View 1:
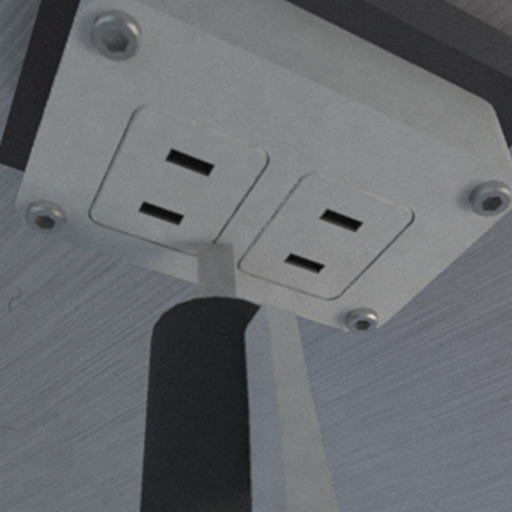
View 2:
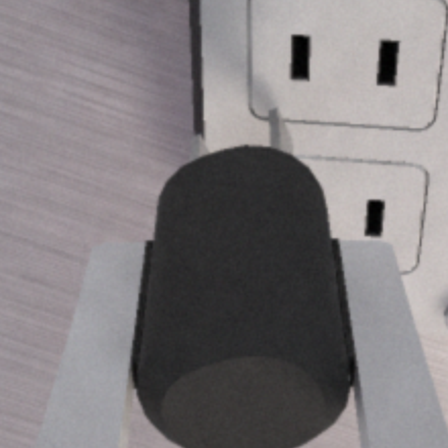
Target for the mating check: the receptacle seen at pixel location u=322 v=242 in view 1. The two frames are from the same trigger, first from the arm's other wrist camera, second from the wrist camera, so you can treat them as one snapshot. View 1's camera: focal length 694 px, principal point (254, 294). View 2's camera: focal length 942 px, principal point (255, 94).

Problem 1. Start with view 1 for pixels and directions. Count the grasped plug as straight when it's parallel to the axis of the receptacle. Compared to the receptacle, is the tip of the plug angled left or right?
Left.
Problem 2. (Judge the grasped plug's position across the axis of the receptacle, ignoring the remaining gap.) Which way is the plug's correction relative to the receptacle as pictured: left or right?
Right
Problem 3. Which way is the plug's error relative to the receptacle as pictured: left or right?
Left
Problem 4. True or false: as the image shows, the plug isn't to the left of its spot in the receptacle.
False
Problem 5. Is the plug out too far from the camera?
Yes
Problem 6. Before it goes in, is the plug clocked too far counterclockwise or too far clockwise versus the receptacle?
counterclockwise
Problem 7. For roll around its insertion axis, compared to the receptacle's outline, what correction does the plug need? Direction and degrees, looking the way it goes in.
Clockwise 21.6°
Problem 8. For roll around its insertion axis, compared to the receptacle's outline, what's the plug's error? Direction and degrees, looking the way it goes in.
Counterclockwise 21.6°
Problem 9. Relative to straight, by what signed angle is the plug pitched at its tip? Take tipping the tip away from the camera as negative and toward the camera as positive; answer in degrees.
-7.2°
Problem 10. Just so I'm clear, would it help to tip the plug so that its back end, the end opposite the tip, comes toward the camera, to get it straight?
No
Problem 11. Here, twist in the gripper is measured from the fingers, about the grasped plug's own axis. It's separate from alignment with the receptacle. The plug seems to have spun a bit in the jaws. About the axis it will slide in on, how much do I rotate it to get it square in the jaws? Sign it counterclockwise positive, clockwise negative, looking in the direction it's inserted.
-21.6°
